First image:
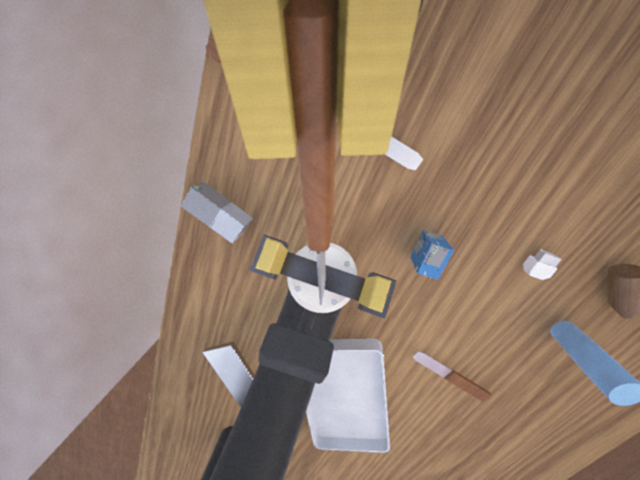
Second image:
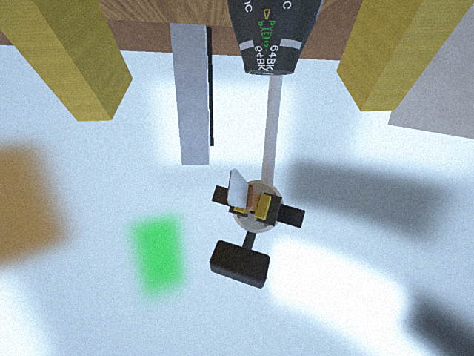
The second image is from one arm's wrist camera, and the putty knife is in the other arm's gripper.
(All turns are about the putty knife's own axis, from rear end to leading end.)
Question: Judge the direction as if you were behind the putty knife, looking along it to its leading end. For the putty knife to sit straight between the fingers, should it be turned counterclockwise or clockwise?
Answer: counterclockwise
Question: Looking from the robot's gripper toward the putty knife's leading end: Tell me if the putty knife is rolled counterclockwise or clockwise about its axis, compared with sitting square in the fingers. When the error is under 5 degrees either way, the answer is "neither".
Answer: clockwise
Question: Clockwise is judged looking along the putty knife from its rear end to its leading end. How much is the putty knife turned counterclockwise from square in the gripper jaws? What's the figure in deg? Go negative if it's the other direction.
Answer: -9
